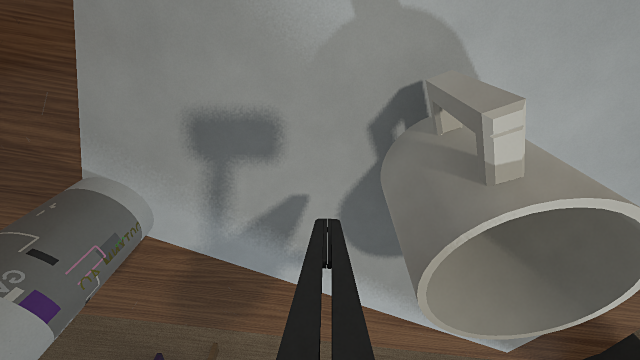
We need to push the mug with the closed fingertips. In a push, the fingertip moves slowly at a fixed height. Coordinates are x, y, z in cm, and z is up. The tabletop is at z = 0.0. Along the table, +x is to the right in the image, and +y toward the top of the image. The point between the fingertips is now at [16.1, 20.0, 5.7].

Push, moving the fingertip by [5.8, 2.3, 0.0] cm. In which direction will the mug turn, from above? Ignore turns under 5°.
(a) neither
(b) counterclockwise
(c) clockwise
c

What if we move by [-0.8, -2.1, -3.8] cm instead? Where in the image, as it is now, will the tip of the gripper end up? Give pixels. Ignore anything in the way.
[315, 206]

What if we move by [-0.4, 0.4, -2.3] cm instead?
[320, 187]
